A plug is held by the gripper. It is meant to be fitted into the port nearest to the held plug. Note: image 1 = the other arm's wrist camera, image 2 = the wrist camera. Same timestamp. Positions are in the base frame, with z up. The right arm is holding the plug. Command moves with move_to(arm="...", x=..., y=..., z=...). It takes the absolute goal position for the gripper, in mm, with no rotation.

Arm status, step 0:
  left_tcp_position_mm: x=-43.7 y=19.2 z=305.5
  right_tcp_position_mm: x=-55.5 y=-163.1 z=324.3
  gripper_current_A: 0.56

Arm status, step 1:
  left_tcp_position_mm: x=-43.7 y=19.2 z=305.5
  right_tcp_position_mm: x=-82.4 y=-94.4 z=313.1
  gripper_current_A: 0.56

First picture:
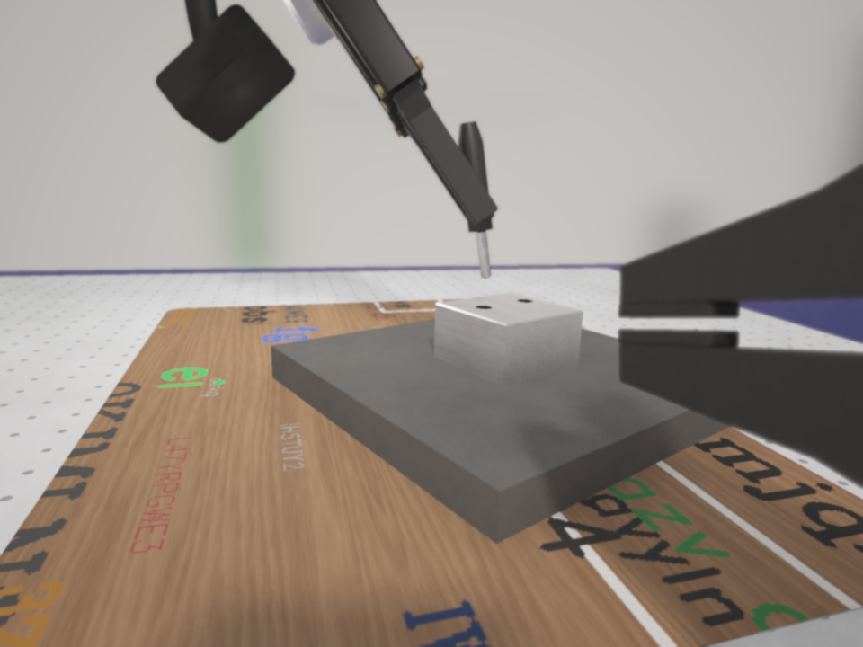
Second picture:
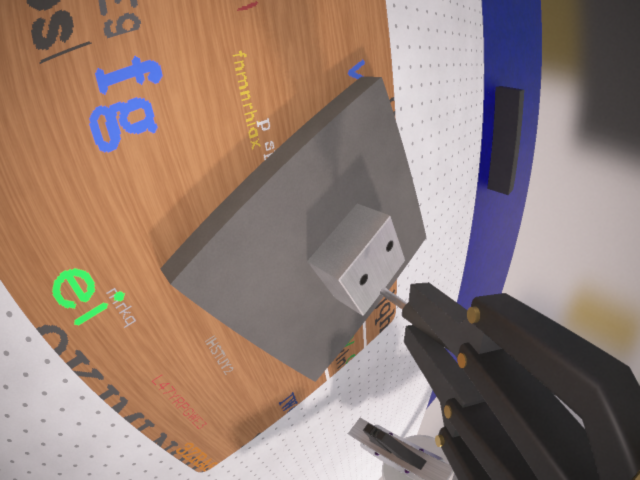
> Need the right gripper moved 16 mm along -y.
move_to(arm="right", x=-82.4, y=-110.4, z=313.1)
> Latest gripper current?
0.56 A
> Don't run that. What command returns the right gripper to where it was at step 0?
move_to(arm="right", x=-55.5, y=-163.1, z=324.3)
